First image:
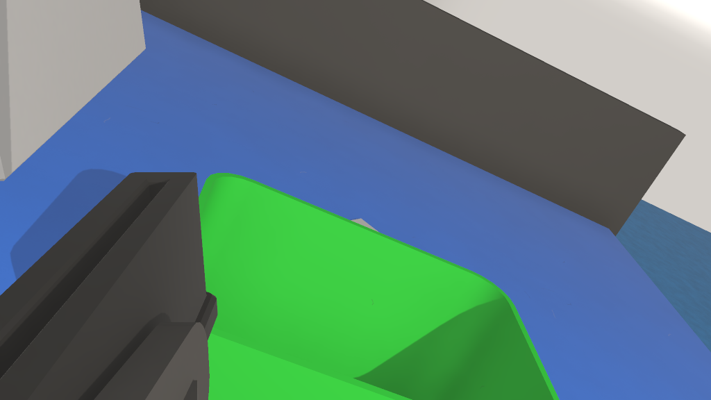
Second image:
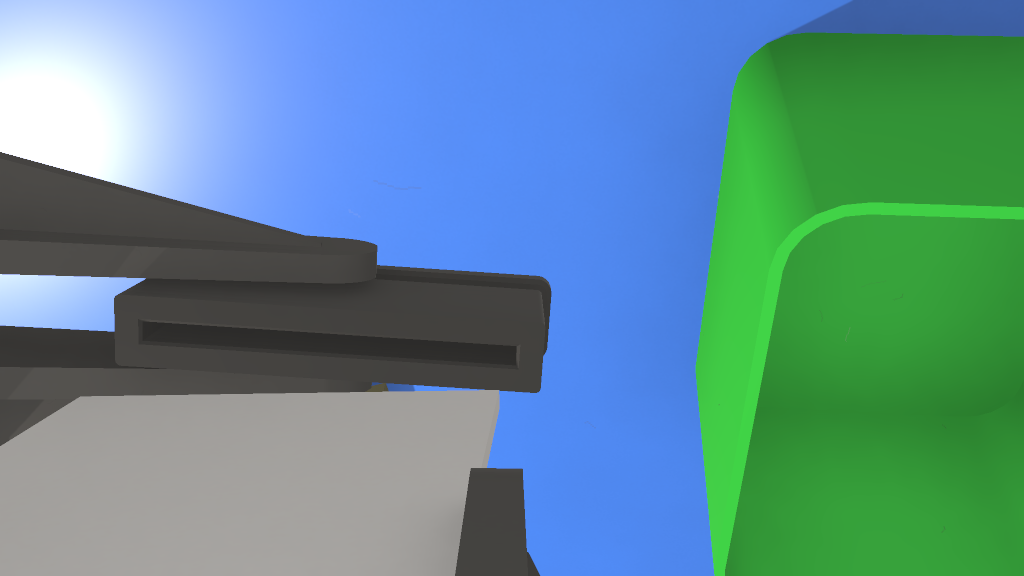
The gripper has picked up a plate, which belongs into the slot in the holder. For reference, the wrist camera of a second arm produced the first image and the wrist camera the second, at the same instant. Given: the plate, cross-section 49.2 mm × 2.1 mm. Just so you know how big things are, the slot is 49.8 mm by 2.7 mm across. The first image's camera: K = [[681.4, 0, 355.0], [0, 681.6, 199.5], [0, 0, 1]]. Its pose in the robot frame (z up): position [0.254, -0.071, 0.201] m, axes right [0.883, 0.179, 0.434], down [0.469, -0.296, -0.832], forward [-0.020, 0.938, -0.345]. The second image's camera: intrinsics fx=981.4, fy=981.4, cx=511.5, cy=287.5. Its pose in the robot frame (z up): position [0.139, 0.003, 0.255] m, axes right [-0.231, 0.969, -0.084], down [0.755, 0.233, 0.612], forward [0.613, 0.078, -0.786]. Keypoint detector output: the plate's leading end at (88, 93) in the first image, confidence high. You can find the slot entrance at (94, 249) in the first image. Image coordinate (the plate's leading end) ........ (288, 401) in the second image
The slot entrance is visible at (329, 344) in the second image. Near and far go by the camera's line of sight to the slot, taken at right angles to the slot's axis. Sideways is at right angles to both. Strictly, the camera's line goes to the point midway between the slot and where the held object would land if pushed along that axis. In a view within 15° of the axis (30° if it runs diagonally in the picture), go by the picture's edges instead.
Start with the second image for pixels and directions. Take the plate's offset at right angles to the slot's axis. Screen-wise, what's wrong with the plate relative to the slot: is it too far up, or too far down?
It's too far down on the screen.
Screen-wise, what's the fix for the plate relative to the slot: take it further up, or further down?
Take it further up on the screen.
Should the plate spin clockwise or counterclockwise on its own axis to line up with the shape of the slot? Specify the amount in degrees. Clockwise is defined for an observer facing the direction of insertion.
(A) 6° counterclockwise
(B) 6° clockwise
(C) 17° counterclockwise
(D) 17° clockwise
B
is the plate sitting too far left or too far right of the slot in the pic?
too far left
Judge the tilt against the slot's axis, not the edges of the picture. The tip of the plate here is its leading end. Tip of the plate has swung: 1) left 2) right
2
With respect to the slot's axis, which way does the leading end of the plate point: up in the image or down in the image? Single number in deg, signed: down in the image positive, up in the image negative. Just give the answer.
1
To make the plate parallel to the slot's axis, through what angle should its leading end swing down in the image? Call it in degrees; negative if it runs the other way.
-1
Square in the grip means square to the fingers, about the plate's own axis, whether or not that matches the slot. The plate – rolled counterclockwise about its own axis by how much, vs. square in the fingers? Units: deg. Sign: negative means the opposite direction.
3
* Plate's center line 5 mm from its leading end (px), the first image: (80, 41)
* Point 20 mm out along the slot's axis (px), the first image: (68, 61)
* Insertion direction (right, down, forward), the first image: [0.00, 0.94, 0.33]
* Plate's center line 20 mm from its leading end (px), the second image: (230, 464)
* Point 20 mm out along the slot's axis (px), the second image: (296, 392)
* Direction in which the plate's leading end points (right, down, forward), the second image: [0.05, -0.19, 0.98]
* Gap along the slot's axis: 17.1 mm
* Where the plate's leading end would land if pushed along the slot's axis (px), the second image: (317, 359)
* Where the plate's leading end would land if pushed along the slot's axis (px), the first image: (109, 255)
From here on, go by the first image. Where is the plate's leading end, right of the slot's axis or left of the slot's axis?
Right
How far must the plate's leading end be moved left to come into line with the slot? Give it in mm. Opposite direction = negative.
1.5
